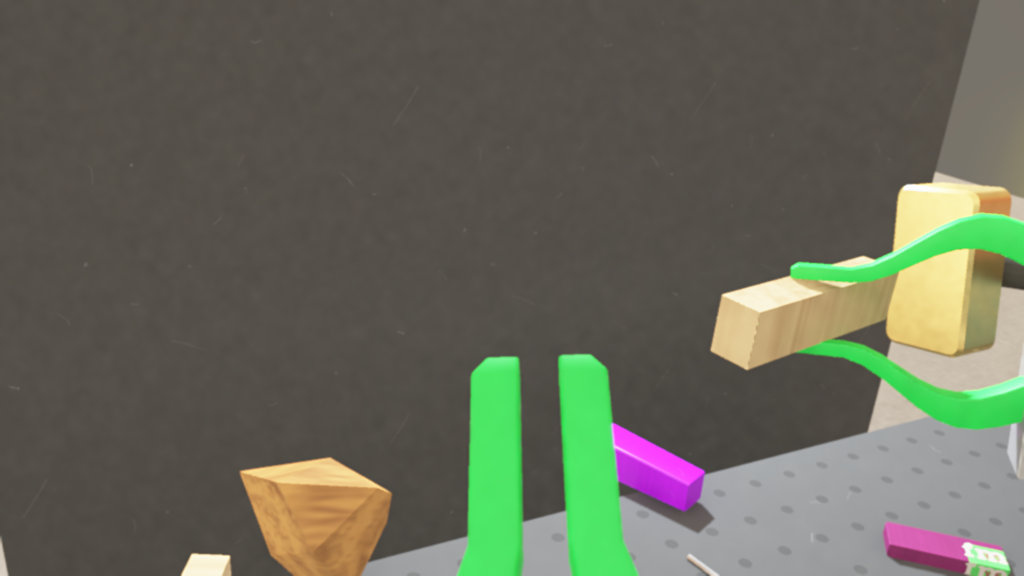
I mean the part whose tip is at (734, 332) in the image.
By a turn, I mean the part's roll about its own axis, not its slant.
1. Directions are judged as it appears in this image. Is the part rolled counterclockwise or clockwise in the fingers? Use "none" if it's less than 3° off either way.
clockwise
